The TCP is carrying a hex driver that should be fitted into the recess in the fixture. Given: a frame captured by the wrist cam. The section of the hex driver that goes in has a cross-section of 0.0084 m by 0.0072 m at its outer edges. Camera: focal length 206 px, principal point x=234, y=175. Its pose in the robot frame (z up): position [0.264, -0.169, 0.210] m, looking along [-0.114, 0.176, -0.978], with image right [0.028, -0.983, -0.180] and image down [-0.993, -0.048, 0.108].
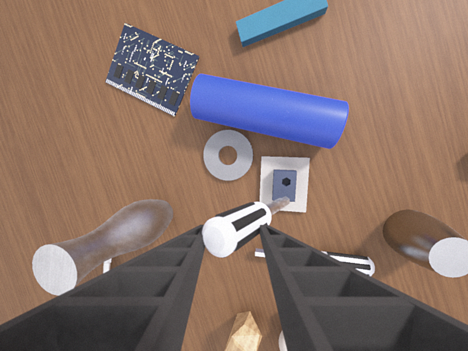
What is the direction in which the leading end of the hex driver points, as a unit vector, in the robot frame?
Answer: [-0.04, -0.33, -0.94]
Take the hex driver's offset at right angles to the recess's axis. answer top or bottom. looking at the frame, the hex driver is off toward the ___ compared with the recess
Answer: bottom
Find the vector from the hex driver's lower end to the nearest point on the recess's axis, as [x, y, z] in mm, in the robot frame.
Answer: [15.0, -0.5, 0.0]
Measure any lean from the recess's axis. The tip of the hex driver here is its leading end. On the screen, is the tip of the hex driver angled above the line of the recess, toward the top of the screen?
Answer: No
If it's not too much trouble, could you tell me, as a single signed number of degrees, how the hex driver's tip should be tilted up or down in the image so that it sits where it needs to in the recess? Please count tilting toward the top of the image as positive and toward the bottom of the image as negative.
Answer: +3°
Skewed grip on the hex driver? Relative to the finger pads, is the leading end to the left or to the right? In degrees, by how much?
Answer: right, 30°
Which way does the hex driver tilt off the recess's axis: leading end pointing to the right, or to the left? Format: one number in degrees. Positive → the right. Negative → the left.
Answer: 19
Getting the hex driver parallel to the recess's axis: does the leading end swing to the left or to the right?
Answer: left
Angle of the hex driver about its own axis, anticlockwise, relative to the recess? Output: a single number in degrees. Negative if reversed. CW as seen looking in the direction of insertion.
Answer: 1
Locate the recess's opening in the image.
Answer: x=286, y=181
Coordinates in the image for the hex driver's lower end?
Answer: x=285, y=200
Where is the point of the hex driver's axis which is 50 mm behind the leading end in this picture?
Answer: x=264, y=212
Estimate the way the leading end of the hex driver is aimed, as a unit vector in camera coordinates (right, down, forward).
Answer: [0.50, -0.04, 0.87]
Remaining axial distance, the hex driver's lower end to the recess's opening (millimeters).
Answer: Can't tell exactly when looking along the axis: about 4 to 25 mm. A side view would help.
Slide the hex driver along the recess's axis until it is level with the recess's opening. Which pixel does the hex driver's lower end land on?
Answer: x=284, y=197
